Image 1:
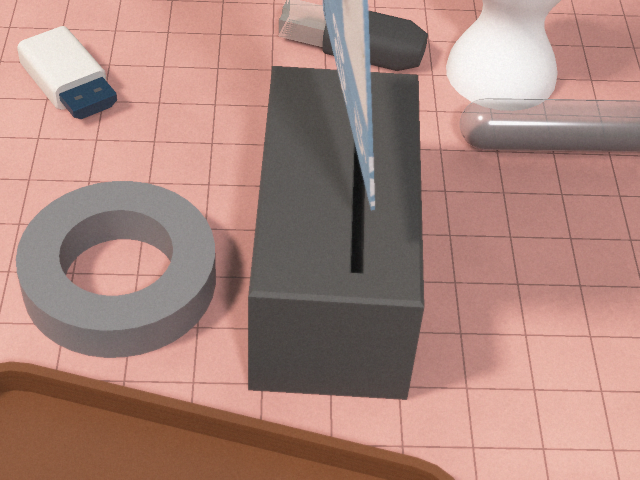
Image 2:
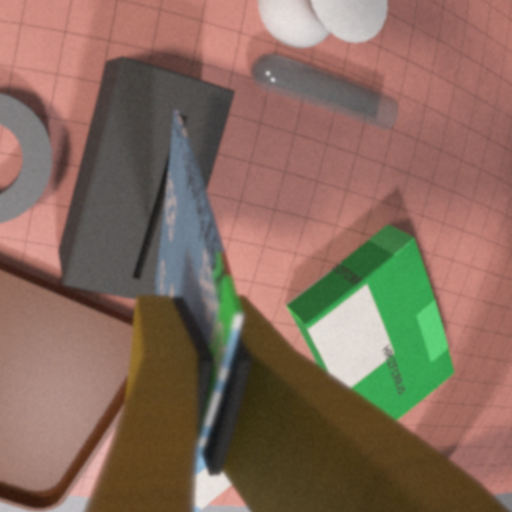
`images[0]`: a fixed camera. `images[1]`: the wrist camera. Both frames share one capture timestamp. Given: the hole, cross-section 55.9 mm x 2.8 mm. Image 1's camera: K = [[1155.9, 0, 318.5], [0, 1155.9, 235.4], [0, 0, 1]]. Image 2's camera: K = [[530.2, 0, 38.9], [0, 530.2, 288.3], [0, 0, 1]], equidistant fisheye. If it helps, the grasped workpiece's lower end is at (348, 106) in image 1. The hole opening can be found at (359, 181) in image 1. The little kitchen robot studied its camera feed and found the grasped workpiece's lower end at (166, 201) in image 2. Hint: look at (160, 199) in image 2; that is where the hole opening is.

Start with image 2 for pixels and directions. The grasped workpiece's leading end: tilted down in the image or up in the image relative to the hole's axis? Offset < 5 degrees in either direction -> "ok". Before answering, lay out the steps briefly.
Leading end at (166, 201)
50 mm back along its center line: (182, 310)
If it were straight, that would be at (227, 258)
The difference has a component of 55.8 px down in the image
At about 4.75 px/mm, that's 55.8 / 4.75 = 11.7 mm
Its rear end leans asin(11.7 / 50) = 14° that way, so its leading end points up in the image
Final answer: Up
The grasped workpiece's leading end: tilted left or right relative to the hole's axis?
Right
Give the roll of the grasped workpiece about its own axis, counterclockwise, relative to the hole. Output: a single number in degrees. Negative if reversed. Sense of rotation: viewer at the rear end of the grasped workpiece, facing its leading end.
13
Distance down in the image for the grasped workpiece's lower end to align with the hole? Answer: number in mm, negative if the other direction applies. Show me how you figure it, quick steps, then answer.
Leading end at (166, 201), hole at (160, 199)
Gap along the axis ≈ 20.5 mm
Pushed straight in, it lands at (151, 186)
Its miss has a component of 12.0 px up in the image
Scale that way ≈ 3.06 px/mm
Offset = 12.0 / 3.06 = 3.9 mm
Final answer: 3.9
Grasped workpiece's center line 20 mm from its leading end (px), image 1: (344, 53)
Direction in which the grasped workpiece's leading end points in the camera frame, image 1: [0.06, 0.45, 0.89]
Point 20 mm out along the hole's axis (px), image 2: (176, 214)
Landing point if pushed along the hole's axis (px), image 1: (342, 170)
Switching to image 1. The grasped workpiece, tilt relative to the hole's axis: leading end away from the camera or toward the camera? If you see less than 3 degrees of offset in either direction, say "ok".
Away
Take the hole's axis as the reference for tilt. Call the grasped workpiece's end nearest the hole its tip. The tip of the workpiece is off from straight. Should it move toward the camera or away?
toward
